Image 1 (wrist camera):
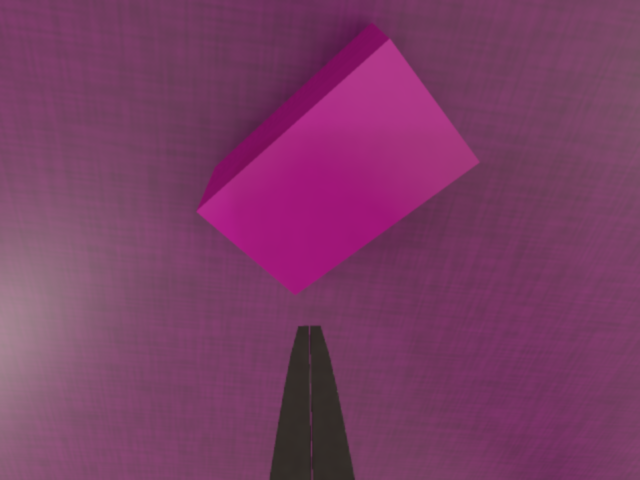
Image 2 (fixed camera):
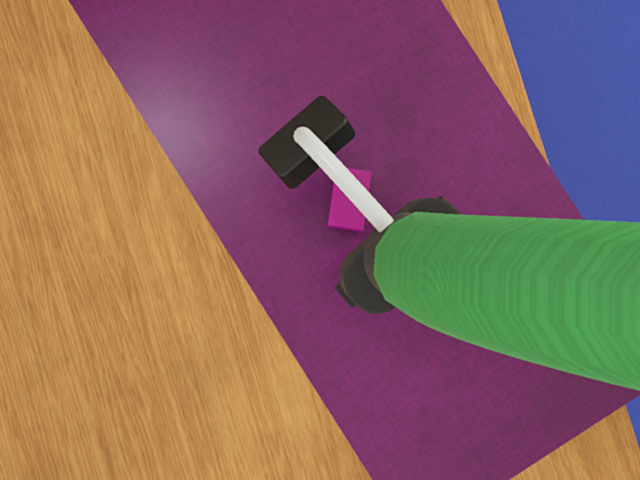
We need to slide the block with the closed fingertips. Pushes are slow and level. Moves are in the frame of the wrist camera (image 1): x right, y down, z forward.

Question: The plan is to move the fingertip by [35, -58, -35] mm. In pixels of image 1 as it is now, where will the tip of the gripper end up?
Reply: [463, 111]

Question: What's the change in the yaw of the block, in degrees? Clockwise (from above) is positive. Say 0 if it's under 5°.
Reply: -17

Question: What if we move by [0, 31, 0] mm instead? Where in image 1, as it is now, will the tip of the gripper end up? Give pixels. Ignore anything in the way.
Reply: [309, 445]
